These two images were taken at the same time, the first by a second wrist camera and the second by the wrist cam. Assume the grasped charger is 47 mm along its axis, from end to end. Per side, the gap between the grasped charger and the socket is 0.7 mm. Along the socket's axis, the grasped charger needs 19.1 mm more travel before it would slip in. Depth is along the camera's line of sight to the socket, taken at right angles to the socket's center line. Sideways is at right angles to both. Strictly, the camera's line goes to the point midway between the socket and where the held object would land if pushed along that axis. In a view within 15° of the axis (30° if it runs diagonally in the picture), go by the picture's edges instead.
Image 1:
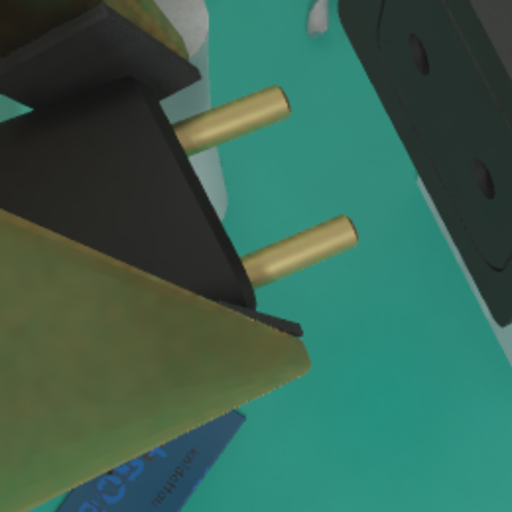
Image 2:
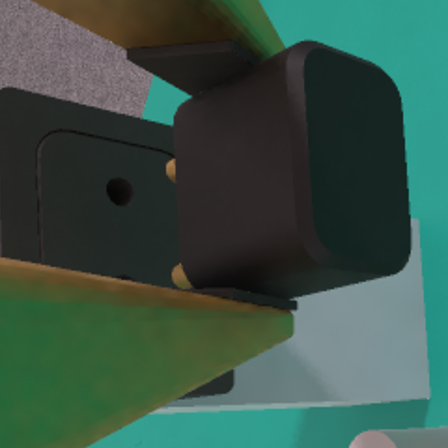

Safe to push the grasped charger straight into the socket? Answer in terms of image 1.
Not yet. Shift the grasped charger 0.6 mm toward the bottom of the picture. Then guide it straight in.

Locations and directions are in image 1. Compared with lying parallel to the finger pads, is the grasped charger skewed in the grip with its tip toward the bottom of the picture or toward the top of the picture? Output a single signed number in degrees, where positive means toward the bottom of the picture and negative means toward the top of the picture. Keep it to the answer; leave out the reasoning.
-6
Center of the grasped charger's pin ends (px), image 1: (318, 164)
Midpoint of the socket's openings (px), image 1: (451, 116)
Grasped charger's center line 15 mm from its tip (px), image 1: (210, 208)
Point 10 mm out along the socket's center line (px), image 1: (384, 143)
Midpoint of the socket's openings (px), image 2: (122, 240)
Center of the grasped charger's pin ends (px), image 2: (178, 224)
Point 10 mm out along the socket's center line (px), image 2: (150, 230)
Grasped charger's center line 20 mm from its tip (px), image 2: (246, 199)
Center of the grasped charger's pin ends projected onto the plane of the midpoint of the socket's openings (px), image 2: (122, 243)
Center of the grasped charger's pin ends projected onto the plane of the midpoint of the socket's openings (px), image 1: (449, 112)

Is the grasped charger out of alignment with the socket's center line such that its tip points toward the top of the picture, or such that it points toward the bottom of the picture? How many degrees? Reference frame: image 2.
0°
